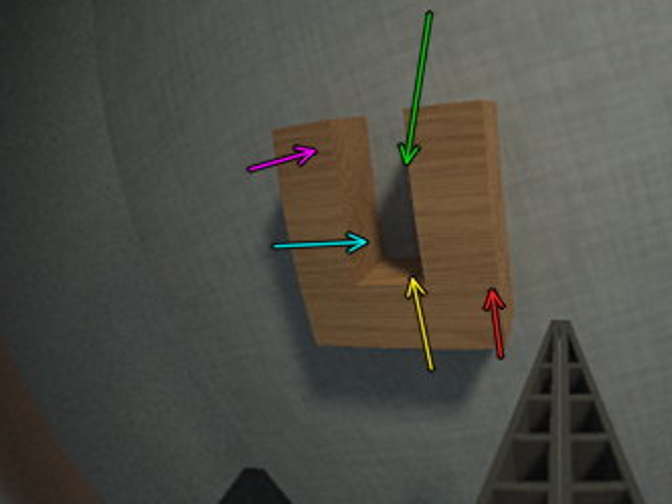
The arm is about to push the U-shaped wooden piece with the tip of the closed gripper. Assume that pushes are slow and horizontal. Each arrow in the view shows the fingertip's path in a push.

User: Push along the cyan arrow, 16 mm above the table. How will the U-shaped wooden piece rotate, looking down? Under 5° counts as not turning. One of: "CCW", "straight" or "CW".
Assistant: straight
